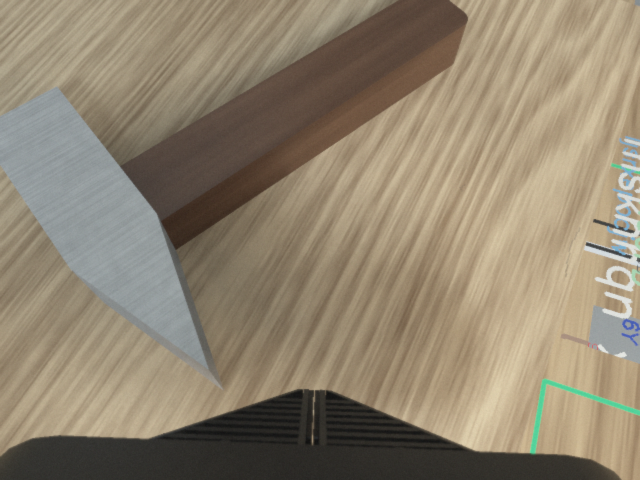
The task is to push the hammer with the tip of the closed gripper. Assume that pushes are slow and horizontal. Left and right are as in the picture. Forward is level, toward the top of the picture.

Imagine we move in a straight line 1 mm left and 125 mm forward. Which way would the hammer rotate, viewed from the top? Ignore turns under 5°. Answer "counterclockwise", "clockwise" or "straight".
counterclockwise

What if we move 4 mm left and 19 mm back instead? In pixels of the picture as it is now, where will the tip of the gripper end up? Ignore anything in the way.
(299, 471)

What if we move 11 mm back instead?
(313, 439)
